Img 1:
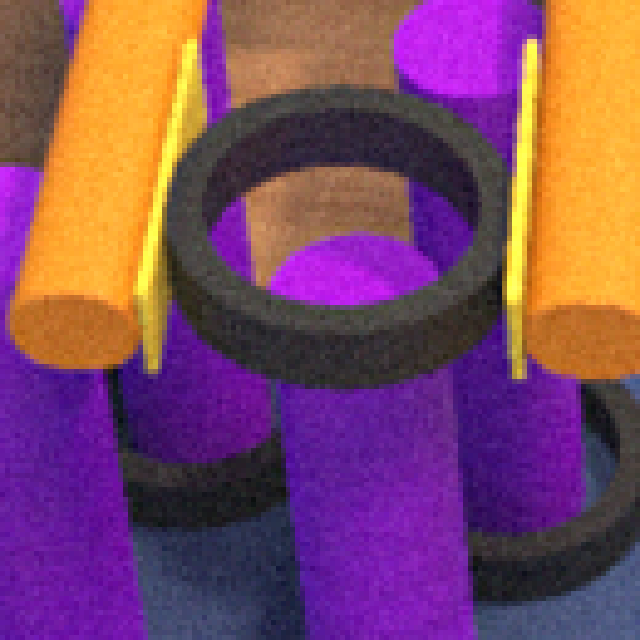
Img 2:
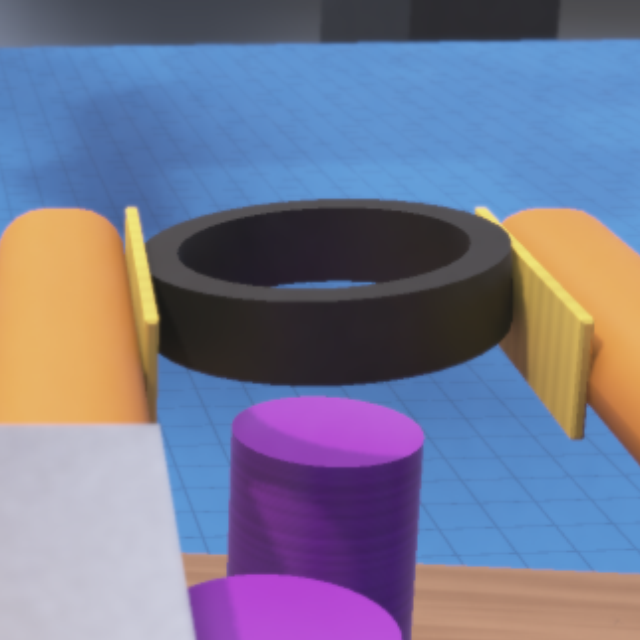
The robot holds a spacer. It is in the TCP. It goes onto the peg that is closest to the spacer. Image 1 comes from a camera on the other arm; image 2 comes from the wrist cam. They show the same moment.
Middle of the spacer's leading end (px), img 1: (341, 262)
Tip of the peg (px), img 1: (354, 296)
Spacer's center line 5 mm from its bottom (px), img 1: (341, 219)
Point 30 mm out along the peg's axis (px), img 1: (325, 36)
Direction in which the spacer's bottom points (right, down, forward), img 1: [0.02, 0.85, 0.53]
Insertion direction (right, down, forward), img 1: [0.10, 0.85, 0.51]
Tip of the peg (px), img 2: (326, 430)
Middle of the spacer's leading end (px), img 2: (324, 323)
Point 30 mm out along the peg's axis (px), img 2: (344, 71)
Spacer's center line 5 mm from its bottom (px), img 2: (322, 266)
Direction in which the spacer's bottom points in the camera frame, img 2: [0.08, 0.96, 0.28]
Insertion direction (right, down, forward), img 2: [0.00, 0.96, 0.28]
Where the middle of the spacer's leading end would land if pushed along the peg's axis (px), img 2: (320, 412)
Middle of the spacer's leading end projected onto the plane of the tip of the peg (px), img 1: (349, 329)

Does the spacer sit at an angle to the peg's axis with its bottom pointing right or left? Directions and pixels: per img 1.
Left

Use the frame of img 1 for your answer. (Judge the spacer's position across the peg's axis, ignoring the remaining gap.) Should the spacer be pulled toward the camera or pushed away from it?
pushed

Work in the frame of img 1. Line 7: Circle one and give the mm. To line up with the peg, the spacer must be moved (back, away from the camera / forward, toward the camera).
Back, away from the camera, 4 mm

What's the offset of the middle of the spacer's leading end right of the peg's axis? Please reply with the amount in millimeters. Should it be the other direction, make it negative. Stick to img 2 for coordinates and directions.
-1
